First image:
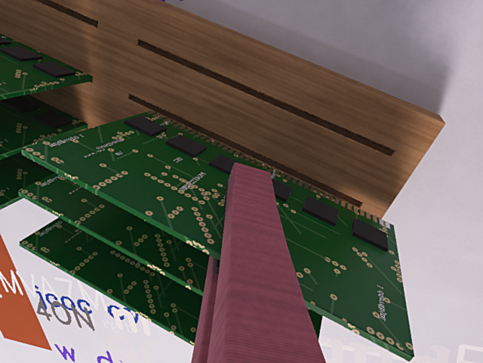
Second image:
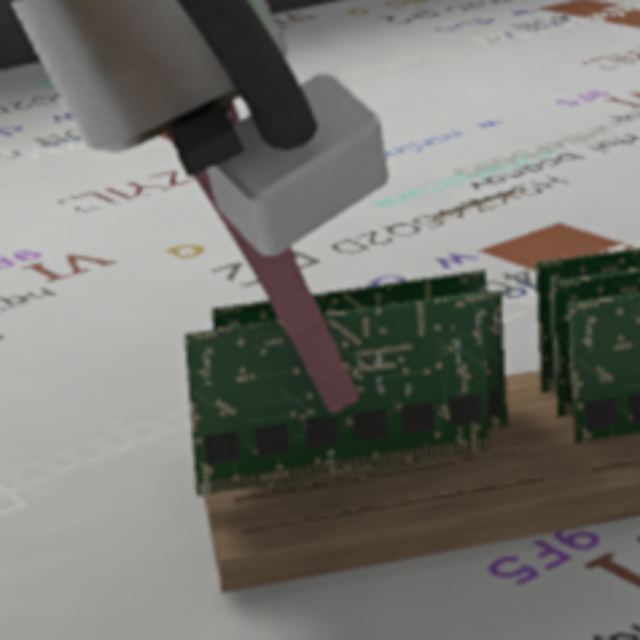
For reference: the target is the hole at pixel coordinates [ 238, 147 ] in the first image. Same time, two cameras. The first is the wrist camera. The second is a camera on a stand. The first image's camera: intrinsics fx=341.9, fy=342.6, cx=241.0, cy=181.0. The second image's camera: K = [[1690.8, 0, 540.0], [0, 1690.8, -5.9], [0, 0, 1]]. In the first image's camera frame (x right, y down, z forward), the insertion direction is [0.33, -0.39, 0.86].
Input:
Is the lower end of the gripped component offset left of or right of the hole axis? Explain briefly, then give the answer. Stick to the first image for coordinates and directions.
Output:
Leading end at [264, 166], hole at [238, 147]
Gap along the axis ≈ 2.6 mm
Pushed straight in, it lands at [266, 163]
Its miss has a component of 28.7 px right
Scale that way ≈ 2.94 px/mm
Offset = 28.7 / 2.94 = 9.8 mm
So: right

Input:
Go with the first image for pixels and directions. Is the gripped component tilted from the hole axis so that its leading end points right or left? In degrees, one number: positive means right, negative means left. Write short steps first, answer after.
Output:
Leading end at [264, 166]
30 mm back along its center line: [232, 204]
If it were straight, that would be at [230, 210]
The difference has a component of 1.2 px right
At about 3.92 px/mm, that's 1.2 / 3.92 = 0.3 mm
Its rear end leans asin(0.3 / 30) = 1° that way, so its leading end points left
So: -1

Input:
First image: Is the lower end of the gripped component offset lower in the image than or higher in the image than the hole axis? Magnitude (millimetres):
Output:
4.2 mm lower
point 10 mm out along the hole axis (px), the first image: [227, 158]
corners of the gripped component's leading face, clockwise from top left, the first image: [157, 112], [387, 221], [384, 226], [156, 117]
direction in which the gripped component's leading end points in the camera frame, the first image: [0.32, -0.34, 0.88]
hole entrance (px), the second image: [382, 474]
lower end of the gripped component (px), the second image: [345, 471]
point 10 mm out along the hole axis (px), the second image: [380, 442]
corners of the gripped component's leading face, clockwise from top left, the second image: [203, 492], [481, 448], [482, 450], [203, 495]
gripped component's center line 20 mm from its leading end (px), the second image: [342, 408]
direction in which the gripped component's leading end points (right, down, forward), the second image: [0.02, 0.97, 0.25]
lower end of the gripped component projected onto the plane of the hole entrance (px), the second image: [346, 479]

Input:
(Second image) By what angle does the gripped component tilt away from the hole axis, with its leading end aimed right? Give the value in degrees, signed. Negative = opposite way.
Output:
-1

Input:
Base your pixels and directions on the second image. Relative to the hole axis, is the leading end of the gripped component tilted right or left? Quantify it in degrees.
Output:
1° left
